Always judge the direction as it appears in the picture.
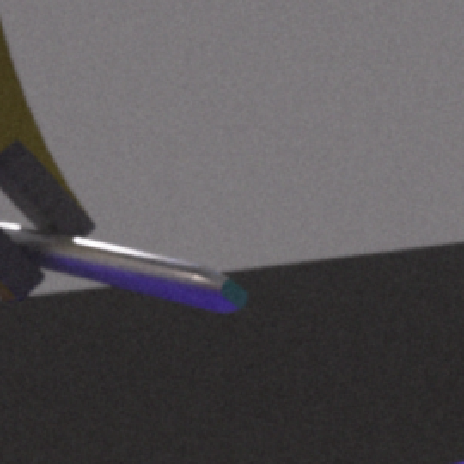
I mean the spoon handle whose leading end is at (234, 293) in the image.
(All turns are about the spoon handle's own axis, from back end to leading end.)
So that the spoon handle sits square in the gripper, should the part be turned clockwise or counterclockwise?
Clockwise
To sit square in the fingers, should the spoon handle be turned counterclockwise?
No
